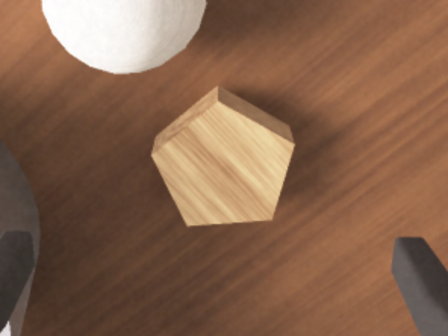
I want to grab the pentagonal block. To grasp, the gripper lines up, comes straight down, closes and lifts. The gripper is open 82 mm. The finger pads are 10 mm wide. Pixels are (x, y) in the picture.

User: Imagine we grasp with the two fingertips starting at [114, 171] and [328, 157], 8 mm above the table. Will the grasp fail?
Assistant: No.
